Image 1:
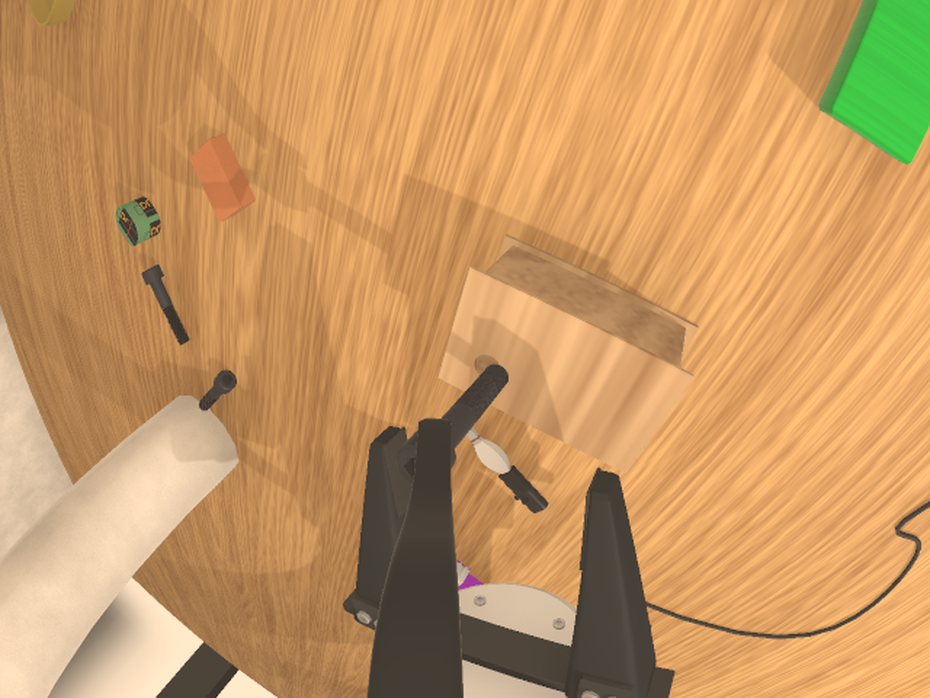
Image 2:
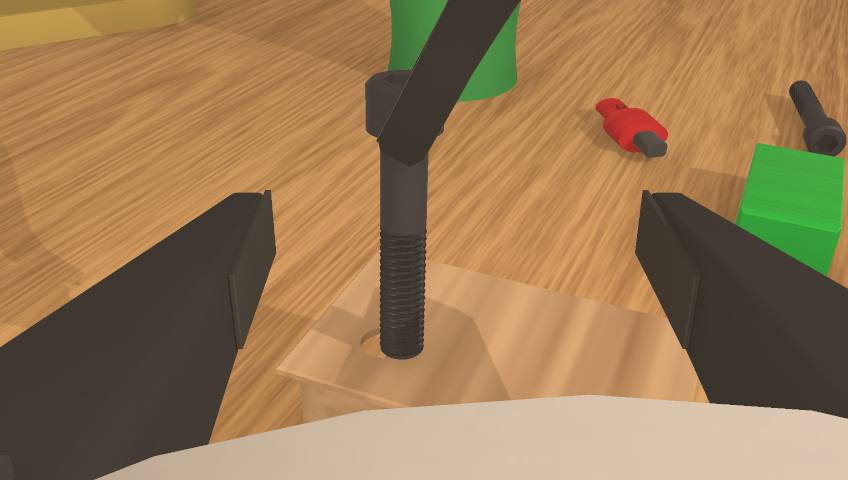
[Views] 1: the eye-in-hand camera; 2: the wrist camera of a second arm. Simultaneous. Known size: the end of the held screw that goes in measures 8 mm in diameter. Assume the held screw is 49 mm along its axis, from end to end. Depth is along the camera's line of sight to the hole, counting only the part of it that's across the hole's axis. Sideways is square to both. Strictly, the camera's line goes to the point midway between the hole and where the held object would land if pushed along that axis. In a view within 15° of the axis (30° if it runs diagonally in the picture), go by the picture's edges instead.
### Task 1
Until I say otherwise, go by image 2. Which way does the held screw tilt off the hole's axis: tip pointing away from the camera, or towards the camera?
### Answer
towards
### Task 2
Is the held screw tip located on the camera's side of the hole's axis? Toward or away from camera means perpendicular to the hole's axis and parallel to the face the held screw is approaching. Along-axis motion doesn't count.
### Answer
yes
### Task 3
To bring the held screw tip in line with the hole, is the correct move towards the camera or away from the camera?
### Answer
away
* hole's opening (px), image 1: [487, 367]
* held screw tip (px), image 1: [497, 375]
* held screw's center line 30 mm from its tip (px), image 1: [453, 426]
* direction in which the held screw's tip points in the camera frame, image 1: [0.42, -0.40, 0.81]
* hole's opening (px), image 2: [384, 342]
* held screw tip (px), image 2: [401, 348]
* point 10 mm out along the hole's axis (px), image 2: [383, 298]
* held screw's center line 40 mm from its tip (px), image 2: [404, 136]
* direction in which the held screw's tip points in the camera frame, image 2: [-0.02, 0.90, 0.44]
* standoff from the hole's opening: 0.5 mm
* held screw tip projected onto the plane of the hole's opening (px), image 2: [401, 350]
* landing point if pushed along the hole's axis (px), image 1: [497, 374]
